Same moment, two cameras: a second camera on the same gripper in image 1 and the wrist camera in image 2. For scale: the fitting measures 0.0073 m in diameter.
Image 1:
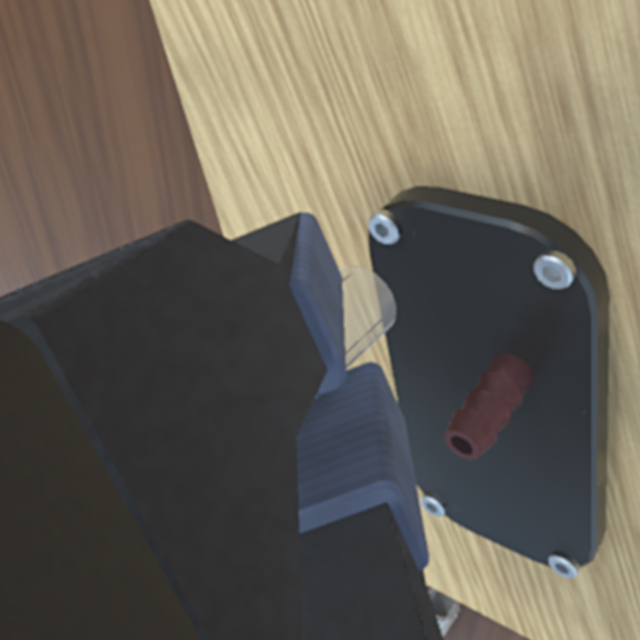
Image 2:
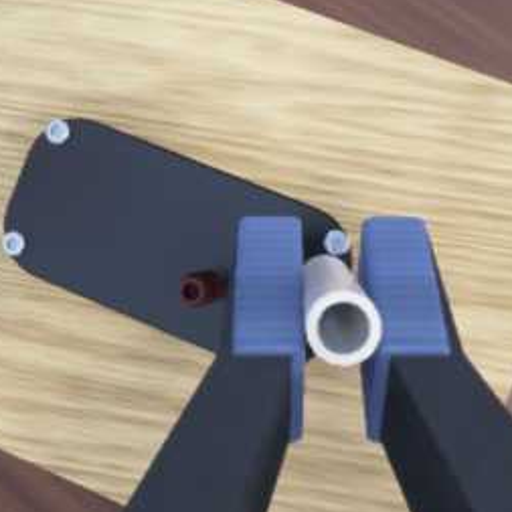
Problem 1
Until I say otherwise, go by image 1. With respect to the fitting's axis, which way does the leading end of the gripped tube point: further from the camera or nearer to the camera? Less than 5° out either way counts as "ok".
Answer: Further
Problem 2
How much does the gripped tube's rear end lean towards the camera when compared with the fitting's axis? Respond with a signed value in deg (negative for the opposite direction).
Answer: 8
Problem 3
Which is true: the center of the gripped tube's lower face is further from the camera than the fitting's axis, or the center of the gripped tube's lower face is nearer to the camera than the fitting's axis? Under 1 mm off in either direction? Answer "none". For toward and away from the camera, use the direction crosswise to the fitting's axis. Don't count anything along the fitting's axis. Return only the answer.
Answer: Nearer
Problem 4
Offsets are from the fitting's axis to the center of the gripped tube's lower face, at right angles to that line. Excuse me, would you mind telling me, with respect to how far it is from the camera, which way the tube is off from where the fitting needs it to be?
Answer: Too near the camera
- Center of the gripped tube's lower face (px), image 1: (363, 298)
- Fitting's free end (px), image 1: (461, 445)
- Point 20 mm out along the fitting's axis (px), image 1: (386, 552)
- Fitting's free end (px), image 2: (191, 291)
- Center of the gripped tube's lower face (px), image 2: (324, 281)
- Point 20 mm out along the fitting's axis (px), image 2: (166, 298)
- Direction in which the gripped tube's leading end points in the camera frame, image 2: [0.00, -0.04, 1.00]
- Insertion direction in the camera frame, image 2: [0.12, 0.04, 0.99]
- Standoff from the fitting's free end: 0.8 mm
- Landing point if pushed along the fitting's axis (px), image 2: (324, 281)
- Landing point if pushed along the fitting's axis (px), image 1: (367, 294)
